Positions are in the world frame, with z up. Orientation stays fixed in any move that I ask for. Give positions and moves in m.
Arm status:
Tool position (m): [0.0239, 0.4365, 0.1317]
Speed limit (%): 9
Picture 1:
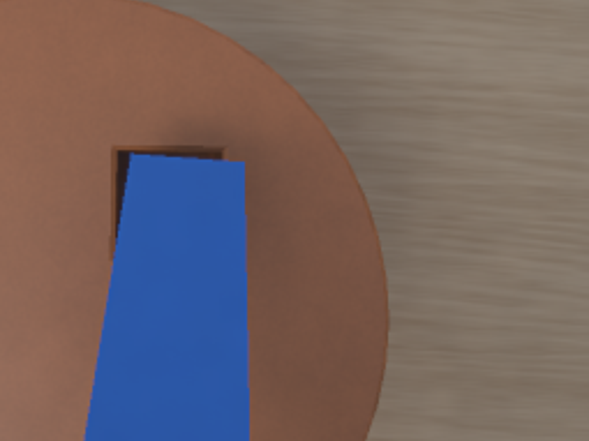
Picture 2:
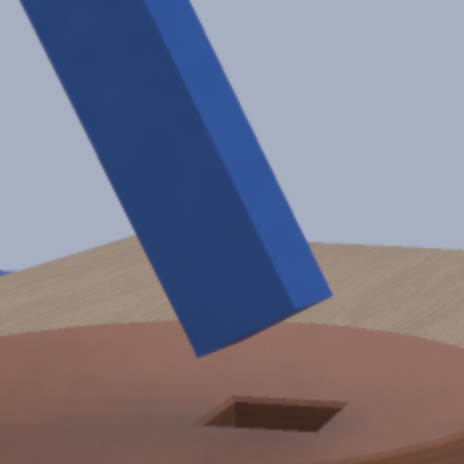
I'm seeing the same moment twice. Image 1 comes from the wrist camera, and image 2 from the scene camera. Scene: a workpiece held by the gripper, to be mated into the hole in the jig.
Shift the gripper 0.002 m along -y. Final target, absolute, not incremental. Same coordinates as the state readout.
[0.0239, 0.4345, 0.1317]
